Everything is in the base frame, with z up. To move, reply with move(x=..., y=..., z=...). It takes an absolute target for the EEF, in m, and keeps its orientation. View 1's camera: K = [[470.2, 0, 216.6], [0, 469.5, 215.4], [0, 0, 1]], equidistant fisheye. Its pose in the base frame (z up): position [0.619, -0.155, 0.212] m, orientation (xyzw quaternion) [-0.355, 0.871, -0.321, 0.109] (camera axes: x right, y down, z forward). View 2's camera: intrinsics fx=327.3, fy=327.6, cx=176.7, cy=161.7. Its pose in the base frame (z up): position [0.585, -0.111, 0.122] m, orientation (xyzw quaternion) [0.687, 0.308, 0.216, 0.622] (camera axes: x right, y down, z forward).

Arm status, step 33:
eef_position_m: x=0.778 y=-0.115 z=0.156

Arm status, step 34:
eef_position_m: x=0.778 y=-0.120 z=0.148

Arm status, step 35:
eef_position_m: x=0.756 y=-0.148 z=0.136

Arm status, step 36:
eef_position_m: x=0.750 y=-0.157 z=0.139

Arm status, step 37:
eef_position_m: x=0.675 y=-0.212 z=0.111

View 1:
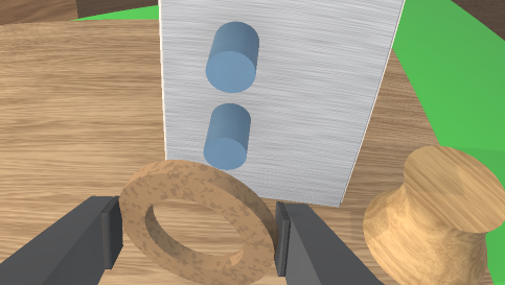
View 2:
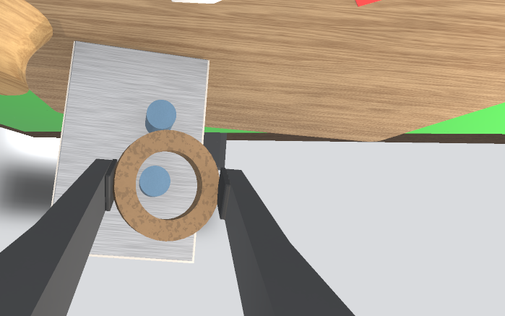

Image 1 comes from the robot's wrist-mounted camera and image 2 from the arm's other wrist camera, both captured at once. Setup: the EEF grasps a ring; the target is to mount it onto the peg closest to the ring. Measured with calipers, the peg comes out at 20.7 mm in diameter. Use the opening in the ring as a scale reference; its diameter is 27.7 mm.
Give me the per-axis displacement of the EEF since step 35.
x=-0.081 y=-0.064 z=-0.025
